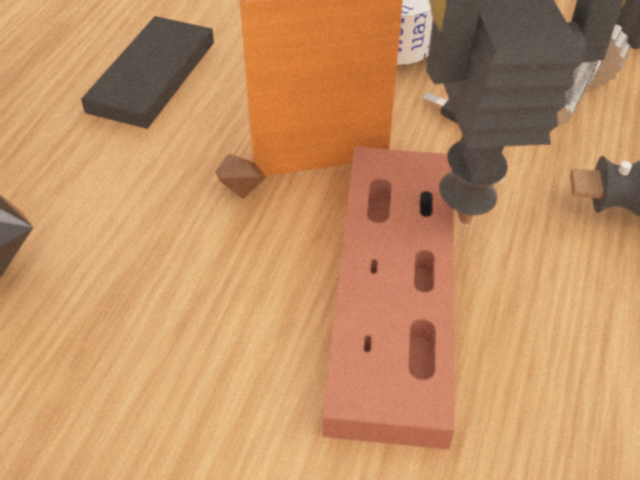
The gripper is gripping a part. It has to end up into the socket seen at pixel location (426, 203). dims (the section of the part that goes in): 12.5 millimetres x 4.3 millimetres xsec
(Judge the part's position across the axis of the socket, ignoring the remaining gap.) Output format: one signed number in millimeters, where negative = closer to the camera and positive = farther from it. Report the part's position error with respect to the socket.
-2.2
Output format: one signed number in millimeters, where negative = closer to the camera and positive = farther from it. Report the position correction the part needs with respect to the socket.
2.2
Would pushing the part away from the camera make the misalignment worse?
No
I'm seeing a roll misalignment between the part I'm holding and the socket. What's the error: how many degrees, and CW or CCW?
14° CCW
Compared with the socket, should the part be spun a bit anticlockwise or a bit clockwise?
clockwise
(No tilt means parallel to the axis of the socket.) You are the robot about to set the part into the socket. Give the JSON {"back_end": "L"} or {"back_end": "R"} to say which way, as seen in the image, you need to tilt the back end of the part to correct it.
{"back_end": "L"}
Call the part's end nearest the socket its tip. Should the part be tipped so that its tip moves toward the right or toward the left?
Its tip should move toward the right.
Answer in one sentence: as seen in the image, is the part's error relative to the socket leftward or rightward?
Its error is rightward.
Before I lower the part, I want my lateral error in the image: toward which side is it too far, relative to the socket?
The right.
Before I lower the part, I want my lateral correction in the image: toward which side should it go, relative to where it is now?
The left.
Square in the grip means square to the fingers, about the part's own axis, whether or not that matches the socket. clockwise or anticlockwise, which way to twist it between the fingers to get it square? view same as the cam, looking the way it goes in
anticlockwise
